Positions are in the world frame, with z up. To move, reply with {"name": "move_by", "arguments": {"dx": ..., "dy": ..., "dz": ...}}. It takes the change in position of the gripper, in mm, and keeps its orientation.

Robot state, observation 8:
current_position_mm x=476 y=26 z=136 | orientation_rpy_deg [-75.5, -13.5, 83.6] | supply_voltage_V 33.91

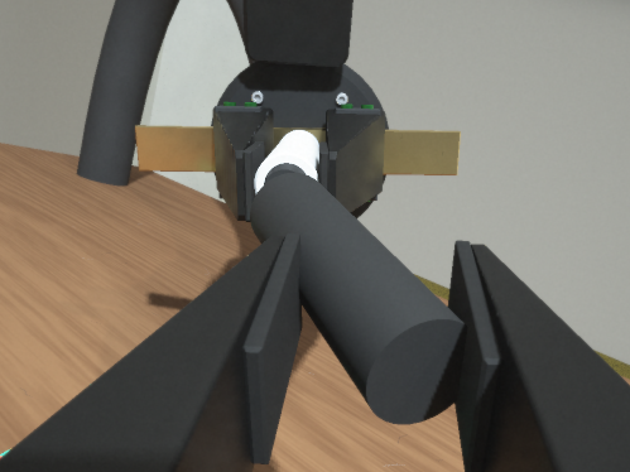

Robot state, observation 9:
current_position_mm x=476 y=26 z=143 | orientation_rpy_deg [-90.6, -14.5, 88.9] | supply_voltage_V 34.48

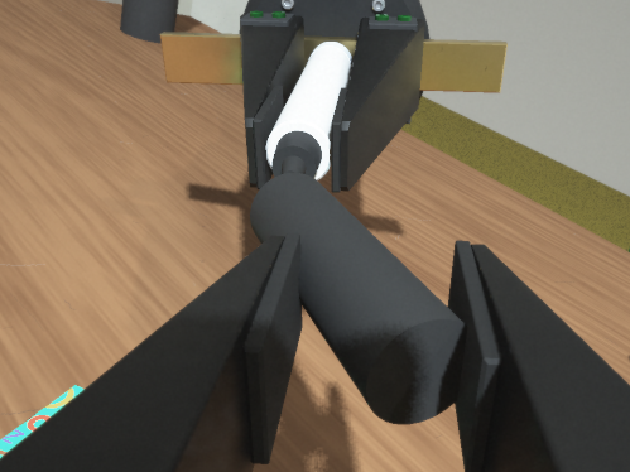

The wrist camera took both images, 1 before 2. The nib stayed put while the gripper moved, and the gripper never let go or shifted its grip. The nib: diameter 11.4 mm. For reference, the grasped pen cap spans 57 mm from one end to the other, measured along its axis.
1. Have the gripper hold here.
{"name": "move_by", "arguments": {"dx": 0, "dy": 0, "dz": 0}}
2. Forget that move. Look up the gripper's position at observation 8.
x=476 y=26 z=136
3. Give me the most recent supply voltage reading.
34.48 V
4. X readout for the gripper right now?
476 mm
